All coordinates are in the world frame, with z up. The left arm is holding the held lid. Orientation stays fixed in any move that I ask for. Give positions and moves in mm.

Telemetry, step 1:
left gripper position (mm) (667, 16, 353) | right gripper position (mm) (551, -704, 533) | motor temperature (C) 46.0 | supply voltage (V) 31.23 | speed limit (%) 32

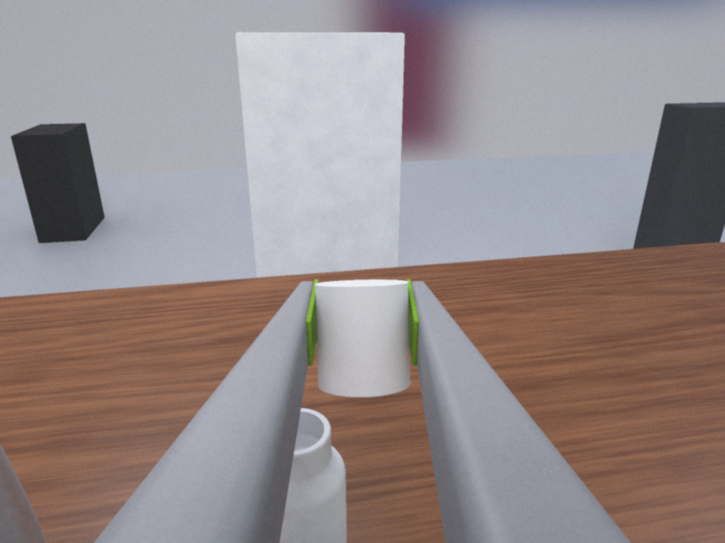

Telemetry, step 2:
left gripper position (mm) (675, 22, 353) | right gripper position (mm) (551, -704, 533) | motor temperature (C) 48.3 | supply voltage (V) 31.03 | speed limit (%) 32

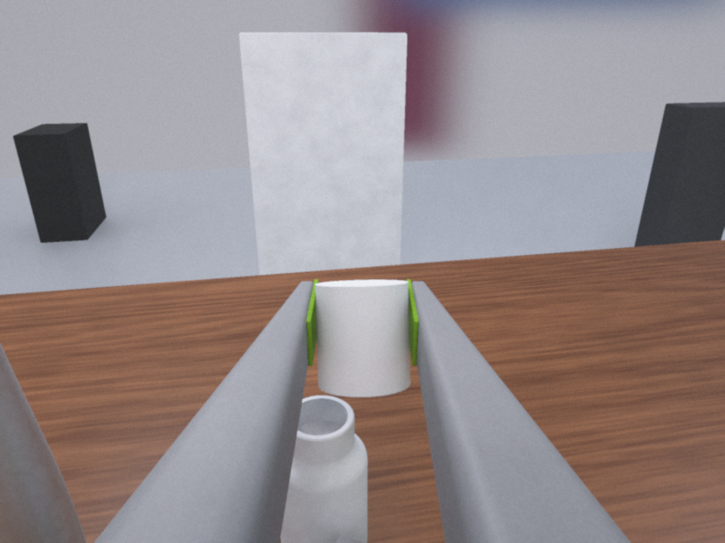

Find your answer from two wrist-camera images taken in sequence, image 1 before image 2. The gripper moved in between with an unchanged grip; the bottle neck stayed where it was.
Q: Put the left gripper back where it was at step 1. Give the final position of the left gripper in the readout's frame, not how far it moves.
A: (667, 16, 353)

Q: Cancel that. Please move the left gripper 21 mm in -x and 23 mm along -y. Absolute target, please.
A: (654, -1, 353)

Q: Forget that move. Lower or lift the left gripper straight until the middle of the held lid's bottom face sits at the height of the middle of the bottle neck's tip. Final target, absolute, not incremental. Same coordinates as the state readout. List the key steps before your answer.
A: Now at (675, 22, 353)
Move by (0, 0, -16)
x: 675 + 0 = 675
y: 22 + 0 = 22
z: 353 - 16 = 337
=> (675, 22, 337)
